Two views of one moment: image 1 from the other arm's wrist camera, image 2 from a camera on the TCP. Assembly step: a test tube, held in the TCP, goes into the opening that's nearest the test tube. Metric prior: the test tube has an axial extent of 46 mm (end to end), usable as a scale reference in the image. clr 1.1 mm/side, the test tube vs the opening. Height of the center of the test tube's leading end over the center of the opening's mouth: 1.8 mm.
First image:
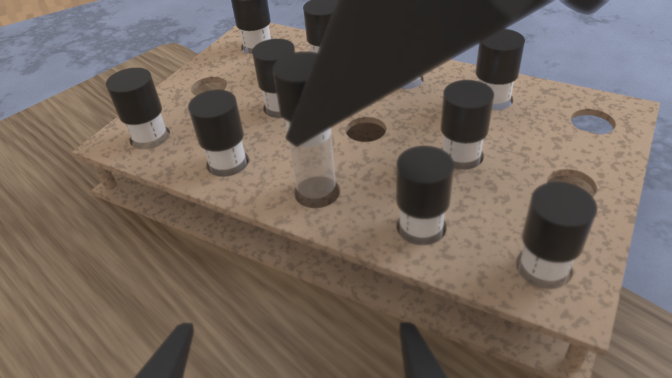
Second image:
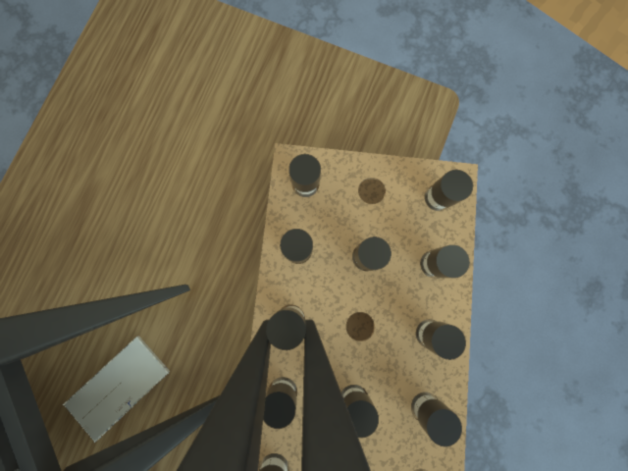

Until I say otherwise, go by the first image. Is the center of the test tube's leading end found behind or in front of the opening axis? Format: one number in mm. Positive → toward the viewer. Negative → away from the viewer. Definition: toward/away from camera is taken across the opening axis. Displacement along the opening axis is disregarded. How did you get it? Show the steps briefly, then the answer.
Tip at (316, 186), opening at (317, 191)
Gap along the axis ≈ 1.8 mm
Pushed straight in, it lands at (316, 190)
Its miss has a component of 1.8 px away from the viewer
Scale that way ≈ 2.03 px/mm
Offset = 1.8 / 2.03 = 0.9 mm
=> -0.9
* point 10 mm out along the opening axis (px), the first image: (314, 169)
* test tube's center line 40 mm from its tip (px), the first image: (303, 85)
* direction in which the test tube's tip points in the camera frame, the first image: [0.07, 0.72, 0.69]
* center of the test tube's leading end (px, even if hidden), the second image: (291, 318)
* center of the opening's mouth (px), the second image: (290, 319)
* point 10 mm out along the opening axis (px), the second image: (289, 321)
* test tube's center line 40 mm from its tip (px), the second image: (286, 328)
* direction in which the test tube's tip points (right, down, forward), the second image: [-0.01, 0.13, 0.99]
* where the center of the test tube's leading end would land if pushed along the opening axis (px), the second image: (292, 318)
